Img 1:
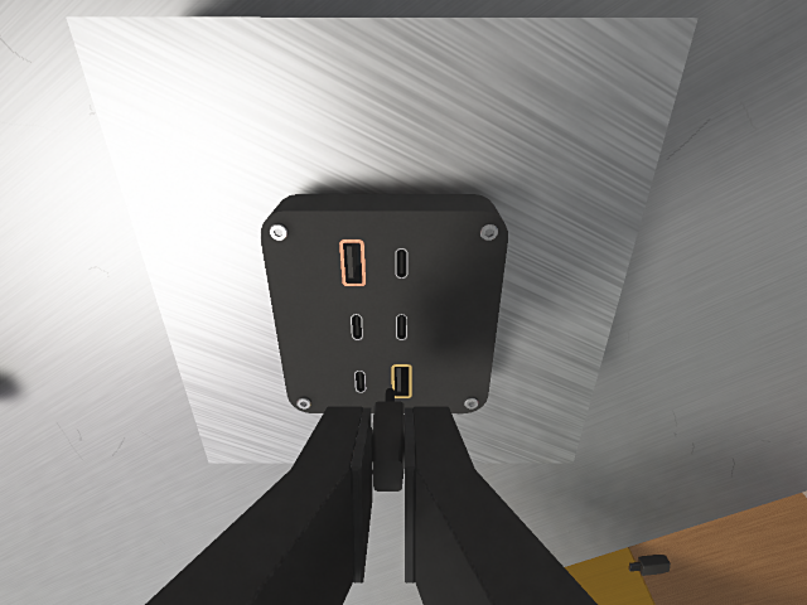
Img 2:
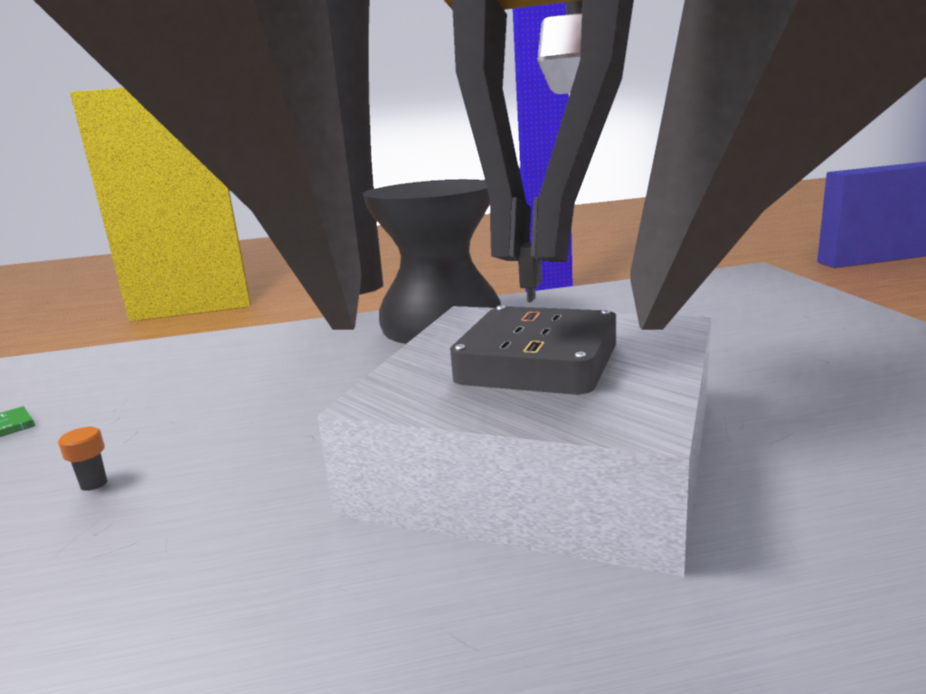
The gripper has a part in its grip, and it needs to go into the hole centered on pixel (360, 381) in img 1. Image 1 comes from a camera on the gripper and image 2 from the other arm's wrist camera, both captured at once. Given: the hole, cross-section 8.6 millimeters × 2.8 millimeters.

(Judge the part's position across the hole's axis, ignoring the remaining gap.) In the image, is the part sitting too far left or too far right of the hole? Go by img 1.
Right

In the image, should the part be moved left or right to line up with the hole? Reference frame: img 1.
Left

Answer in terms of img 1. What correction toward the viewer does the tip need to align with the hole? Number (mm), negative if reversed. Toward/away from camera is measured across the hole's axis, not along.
-10.7

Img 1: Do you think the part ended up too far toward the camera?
Yes
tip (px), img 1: x=390, y=399
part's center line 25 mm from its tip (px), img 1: x=387, y=475
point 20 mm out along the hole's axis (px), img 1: x=354, y=427
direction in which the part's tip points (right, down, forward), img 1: [0.00, -0.50, 0.87]
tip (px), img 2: x=531, y=299
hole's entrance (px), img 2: x=505, y=344
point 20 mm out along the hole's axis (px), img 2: x=503, y=303
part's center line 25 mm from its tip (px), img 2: x=529, y=245
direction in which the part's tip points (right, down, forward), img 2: [0.07, 0.93, 0.35]
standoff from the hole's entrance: 18.8 mm
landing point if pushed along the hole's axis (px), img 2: x=533, y=338
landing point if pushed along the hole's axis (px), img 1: x=391, y=357

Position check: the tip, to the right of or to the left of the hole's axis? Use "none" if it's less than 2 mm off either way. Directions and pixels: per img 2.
right

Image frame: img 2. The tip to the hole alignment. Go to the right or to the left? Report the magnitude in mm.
left, 12.8 mm
